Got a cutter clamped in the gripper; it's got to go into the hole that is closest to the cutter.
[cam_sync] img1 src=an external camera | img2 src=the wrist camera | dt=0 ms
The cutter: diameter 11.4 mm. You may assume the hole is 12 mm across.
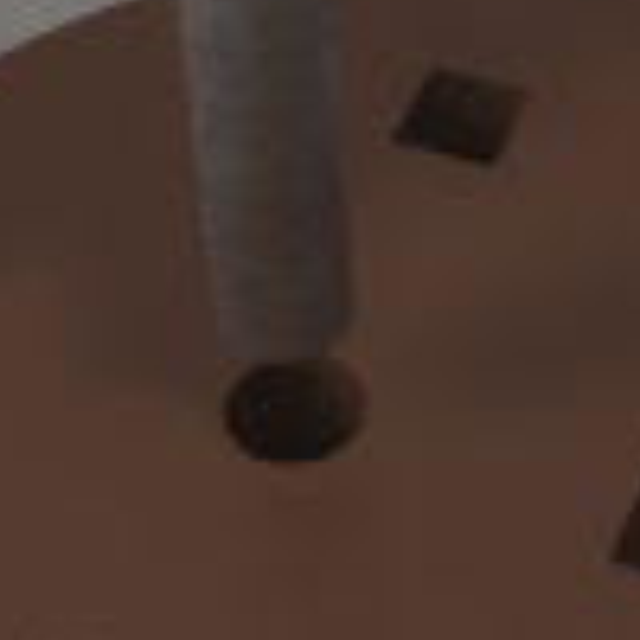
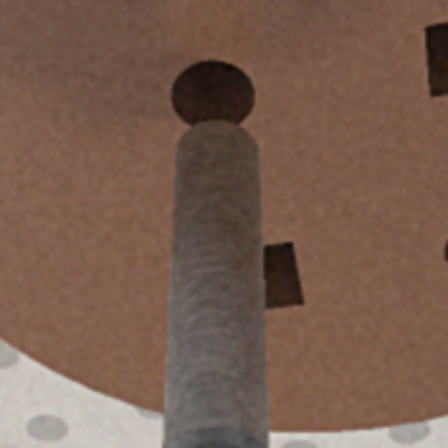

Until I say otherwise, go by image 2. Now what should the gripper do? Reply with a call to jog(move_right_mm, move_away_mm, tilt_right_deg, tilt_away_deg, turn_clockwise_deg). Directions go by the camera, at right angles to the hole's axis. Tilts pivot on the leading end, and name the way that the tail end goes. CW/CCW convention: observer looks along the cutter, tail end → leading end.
jog(-0.6, -0.4, 0, 0, 0)
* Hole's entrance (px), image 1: [295, 408]
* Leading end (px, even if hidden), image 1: [287, 318]
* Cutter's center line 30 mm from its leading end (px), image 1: [257, 52]
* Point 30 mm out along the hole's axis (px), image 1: [266, 153]
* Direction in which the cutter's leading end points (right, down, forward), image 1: [0.04, 0.80, 0.59]
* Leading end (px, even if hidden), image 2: [217, 150]
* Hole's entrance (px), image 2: [213, 96]
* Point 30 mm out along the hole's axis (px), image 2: [212, 238]
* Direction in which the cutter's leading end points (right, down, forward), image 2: [-0.01, -0.73, 0.68]
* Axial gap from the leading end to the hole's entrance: 12 mm
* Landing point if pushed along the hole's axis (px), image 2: [217, 99]
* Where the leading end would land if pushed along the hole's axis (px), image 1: [298, 414]
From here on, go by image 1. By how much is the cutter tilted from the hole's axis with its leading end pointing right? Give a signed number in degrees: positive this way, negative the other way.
0
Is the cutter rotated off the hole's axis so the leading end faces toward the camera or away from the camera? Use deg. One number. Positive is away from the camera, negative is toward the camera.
0
